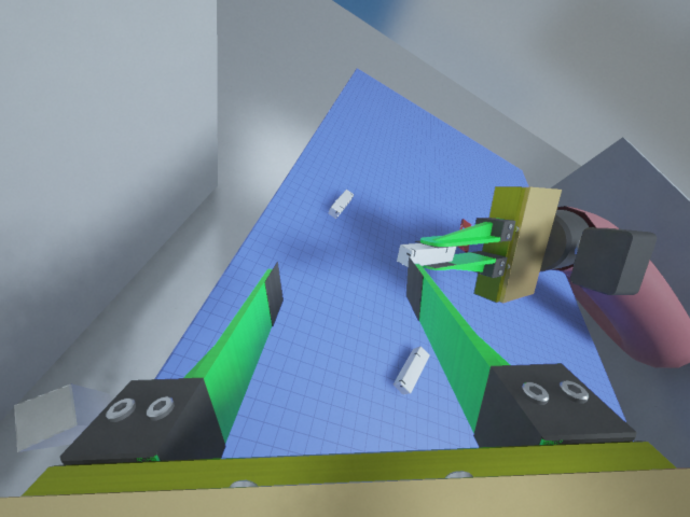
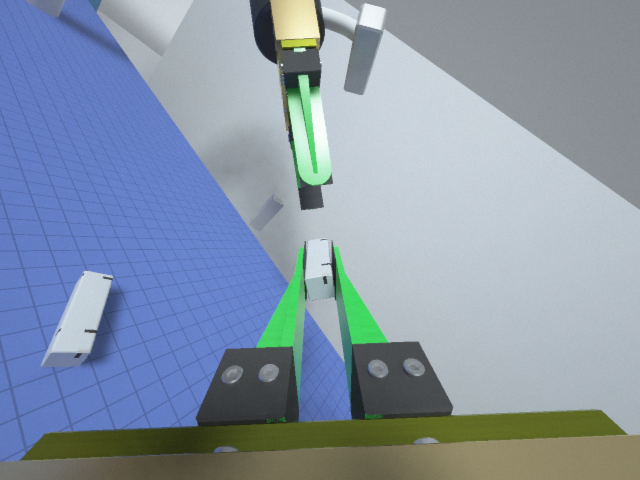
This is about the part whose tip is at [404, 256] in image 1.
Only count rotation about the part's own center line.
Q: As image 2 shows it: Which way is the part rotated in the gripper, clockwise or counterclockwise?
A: Counterclockwise

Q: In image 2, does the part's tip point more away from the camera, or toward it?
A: Away

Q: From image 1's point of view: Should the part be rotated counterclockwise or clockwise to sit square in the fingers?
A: Counterclockwise
